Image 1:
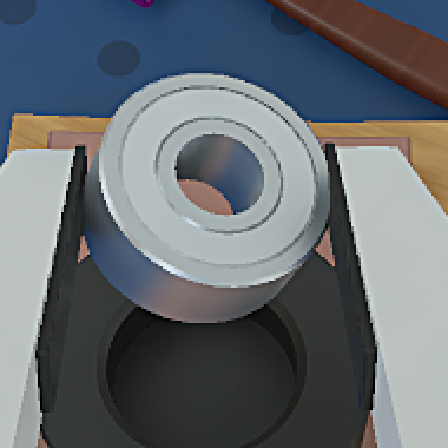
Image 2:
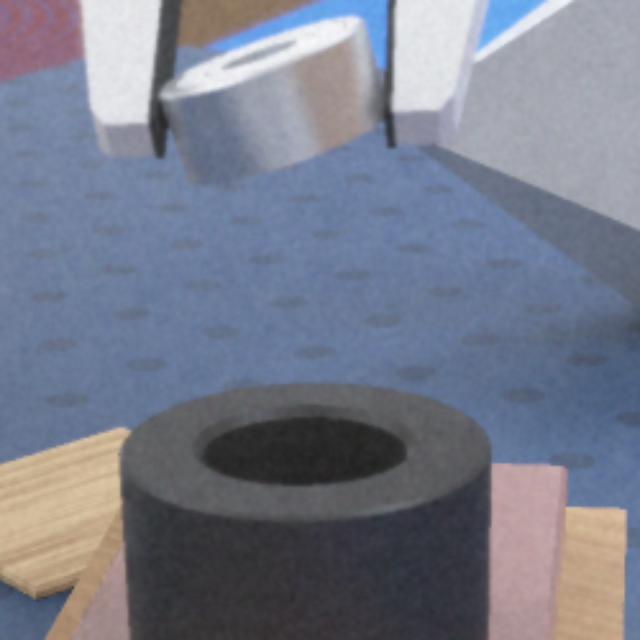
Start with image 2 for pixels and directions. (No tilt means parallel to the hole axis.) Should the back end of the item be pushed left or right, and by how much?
Right, 17°
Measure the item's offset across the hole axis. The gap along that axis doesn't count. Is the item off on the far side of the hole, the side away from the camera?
No
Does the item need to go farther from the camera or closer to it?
Farther from the camera, by 2.1 mm.
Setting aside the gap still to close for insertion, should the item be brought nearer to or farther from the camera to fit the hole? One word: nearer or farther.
farther
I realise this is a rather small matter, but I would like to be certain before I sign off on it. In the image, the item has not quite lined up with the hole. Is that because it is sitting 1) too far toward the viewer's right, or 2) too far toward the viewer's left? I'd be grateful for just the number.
2
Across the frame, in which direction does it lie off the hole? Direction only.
left
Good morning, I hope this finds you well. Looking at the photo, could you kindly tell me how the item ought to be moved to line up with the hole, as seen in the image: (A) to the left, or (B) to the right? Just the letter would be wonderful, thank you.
B
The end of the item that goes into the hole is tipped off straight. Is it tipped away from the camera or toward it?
toward
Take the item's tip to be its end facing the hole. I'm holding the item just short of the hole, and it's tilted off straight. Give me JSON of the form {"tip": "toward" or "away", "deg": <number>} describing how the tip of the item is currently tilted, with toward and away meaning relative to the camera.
{"tip": "toward", "deg": 3}
